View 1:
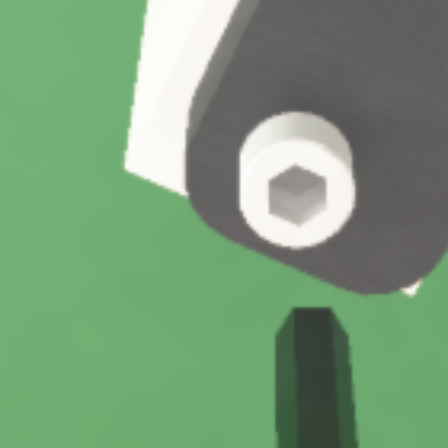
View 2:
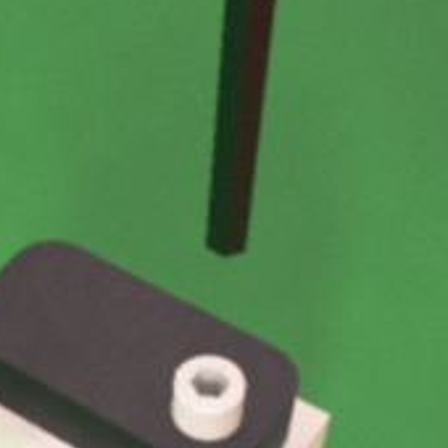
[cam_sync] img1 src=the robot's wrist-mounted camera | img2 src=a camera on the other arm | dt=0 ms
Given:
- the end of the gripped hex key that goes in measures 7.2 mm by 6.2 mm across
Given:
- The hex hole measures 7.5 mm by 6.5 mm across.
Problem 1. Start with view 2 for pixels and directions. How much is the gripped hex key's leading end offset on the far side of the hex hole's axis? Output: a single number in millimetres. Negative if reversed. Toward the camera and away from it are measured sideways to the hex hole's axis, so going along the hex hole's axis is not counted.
0.8

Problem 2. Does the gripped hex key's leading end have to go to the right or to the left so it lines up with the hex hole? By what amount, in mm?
0.4 mm left
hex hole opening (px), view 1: (297, 195)
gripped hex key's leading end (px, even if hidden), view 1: (311, 334)
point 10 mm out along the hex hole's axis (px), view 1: (298, 232)
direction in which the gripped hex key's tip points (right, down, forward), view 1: [0.00, -0.50, 0.87]
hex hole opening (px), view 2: (210, 382)
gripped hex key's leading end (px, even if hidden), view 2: (226, 243)
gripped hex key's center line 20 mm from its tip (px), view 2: (236, 140)
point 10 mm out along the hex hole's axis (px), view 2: (213, 346)
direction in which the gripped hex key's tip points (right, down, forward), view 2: [0.00, 0.57, 0.82]
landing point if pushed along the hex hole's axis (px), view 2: (212, 379)
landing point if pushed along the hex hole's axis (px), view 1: (304, 198)
